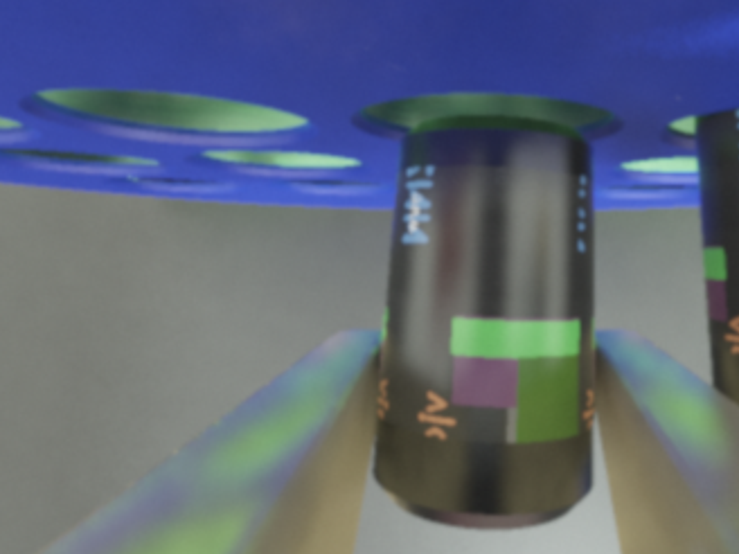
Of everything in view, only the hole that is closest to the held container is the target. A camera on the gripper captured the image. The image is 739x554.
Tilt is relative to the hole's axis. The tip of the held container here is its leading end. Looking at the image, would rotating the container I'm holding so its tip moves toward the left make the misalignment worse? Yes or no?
No
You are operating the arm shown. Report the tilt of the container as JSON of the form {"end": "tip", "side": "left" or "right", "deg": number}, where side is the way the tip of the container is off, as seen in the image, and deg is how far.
{"end": "tip", "side": "right", "deg": 2}
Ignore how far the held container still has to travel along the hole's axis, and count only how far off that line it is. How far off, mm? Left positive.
-1 mm
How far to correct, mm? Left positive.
1 mm
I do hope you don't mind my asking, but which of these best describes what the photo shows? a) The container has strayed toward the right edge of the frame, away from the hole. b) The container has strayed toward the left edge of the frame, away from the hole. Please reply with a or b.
a
